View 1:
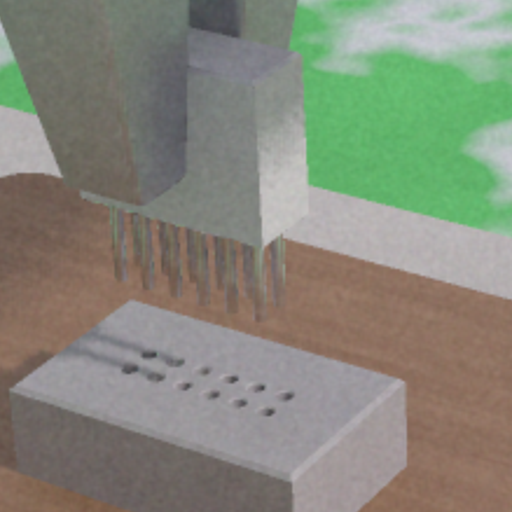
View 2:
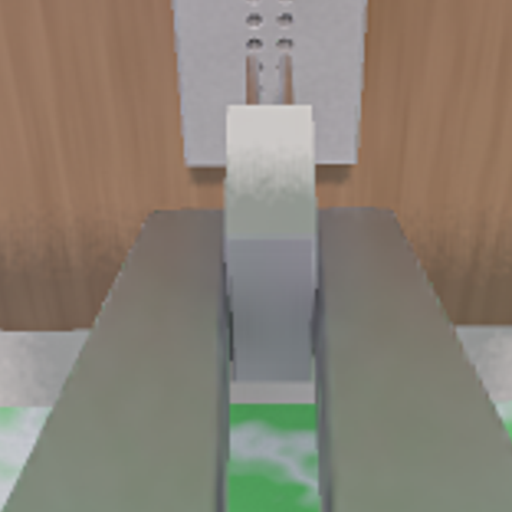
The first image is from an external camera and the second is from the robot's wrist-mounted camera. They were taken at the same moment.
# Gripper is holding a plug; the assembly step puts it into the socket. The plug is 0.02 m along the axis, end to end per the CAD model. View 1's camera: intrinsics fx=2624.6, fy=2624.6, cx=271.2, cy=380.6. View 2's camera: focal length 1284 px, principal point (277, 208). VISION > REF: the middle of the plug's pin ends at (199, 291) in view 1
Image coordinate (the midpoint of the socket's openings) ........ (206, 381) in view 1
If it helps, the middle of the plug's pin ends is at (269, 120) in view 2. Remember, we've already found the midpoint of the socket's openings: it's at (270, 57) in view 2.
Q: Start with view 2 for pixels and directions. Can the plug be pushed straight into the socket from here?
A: Yes. It's lined up and straight, so guide it straight in.
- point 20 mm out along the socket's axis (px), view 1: (189, 147)
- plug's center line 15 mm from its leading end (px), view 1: (187, 110)
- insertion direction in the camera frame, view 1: [0.05, 0.85, 0.52]
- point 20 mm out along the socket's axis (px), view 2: (272, 230)
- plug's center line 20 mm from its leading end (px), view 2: (271, 313)
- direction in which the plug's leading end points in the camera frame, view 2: [-0.01, -0.72, 0.69]
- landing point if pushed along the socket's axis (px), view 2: (269, 57)
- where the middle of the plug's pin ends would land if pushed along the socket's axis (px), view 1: (206, 381)
